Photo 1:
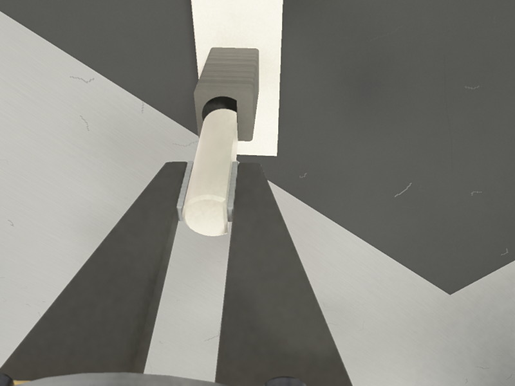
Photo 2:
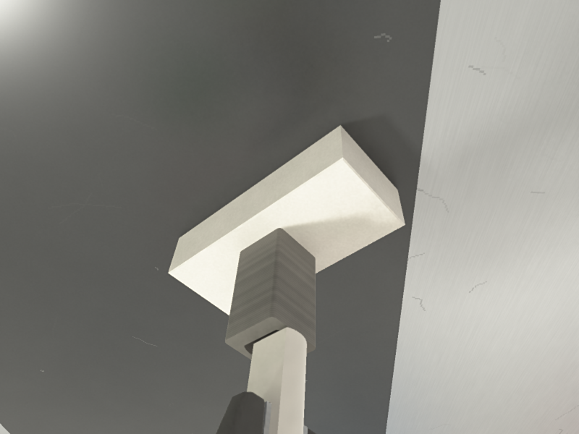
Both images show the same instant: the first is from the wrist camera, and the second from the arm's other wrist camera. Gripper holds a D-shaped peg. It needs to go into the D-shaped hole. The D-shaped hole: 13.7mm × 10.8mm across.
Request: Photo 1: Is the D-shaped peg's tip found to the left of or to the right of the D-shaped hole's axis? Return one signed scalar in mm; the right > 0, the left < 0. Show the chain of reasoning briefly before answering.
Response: Tip at (224, 127), D-shaped hole at (224, 116)
Gap along the axis ≈ 0.3 mm
Pushed straight in, it lands at (225, 126)
Its miss has a component of 3.0 px to the right
Scale that way ≈ 3.32 px/mm
Offset = 3.0 / 3.32 = 0.9 mm
So: 0.9
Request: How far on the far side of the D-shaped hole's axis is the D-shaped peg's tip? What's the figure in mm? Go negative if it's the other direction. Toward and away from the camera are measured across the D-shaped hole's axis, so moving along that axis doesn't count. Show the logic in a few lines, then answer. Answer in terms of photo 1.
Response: Photo 1: tip at (224, 127), D-shaped hole at (224, 116)
Photo 2: tip at (280, 340), D-shaped hole at (270, 345)
Let g be the gap along the axis, d the offset away from photo 1's camera, and s the offset to the right in photo 1
s ≈ 0.9 mm
In photo 1 it looks 3.0 mm out along the axis: 0.52 g + 0.85 d - 0.01 s = 3.0
In photo 2 it looks -1.2 mm out along the axis: 0.83 g - 0.29 d - 0.48 s = -1.2
Solving: g = 0.3 mm, d = 3.4 mm
So: 3.4
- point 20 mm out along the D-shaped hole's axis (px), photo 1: (215, 155)
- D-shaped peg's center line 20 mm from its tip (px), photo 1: (218, 166)
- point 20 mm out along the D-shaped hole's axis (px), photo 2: (263, 421)
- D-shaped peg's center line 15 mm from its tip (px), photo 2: (275, 395)
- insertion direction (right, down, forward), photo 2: [0.04, -0.65, 0.76]
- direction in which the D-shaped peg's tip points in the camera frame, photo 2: [0.06, -0.63, 0.78]
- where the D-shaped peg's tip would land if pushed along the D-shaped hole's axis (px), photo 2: (280, 340)
